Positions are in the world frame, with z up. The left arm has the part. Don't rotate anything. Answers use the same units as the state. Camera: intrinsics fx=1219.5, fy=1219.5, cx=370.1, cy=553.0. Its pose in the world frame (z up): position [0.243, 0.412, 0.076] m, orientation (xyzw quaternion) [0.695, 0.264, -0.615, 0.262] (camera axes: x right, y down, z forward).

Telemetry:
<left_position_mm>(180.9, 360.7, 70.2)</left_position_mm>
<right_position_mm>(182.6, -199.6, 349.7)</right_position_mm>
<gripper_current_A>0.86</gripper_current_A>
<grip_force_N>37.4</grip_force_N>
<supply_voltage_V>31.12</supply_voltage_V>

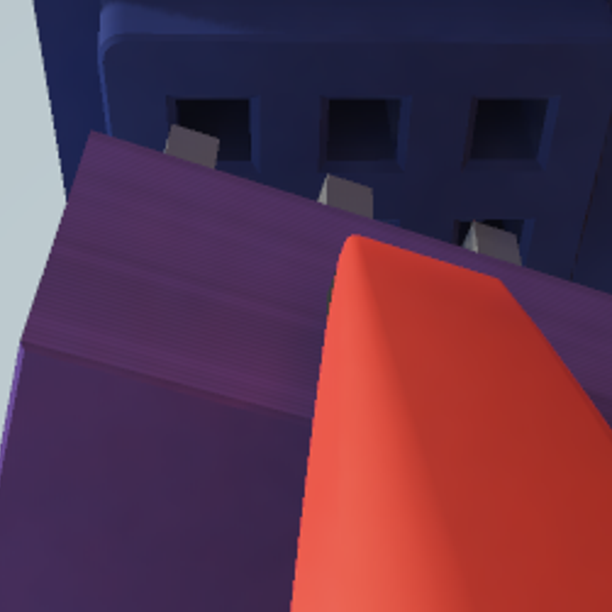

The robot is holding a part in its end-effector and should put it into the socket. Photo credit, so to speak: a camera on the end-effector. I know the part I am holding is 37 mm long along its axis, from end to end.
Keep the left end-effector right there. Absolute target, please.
(180.9, 360.7, 70.2)
